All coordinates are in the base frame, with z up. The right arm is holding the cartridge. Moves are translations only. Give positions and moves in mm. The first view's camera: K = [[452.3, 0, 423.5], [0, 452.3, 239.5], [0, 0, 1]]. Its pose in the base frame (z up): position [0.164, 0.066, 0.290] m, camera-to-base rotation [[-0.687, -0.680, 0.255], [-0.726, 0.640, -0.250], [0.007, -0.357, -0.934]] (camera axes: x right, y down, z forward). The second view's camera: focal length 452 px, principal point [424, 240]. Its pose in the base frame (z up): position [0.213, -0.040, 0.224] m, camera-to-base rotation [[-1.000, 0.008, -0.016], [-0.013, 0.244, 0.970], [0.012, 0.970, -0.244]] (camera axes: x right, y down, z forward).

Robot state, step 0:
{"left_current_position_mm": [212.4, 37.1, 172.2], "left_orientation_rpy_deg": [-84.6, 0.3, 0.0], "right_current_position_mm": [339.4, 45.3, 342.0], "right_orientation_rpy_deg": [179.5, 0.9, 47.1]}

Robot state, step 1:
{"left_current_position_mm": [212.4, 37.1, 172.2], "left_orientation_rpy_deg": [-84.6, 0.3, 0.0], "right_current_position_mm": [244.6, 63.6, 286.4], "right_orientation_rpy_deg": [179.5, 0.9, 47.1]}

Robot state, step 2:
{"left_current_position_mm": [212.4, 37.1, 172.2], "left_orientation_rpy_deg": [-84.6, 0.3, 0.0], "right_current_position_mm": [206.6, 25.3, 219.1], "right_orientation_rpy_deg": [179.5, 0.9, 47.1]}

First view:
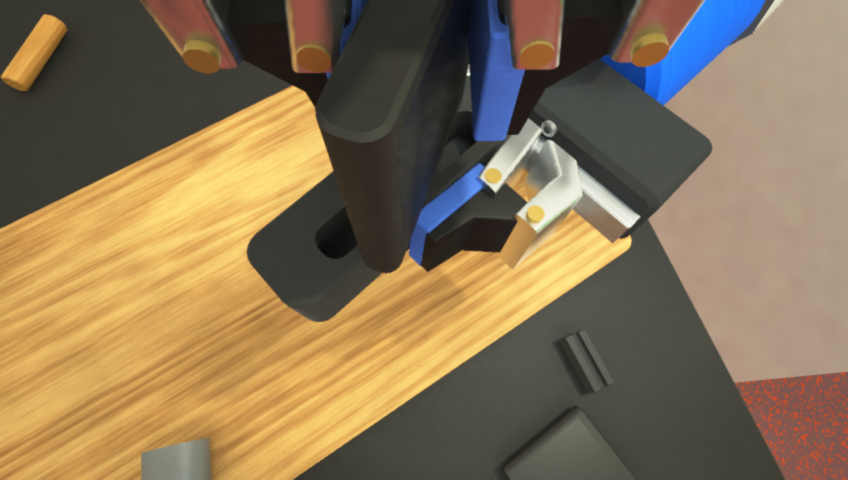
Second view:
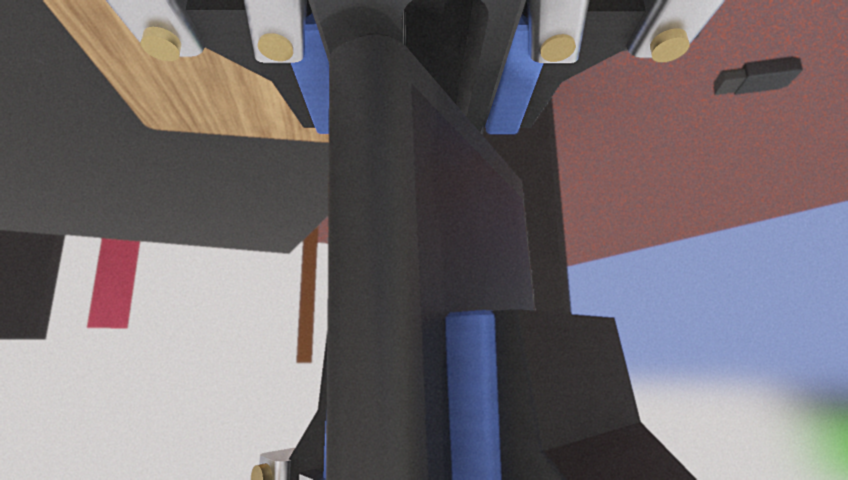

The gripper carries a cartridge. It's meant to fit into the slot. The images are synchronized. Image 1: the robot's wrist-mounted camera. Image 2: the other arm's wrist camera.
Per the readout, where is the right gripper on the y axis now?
25.3 mm
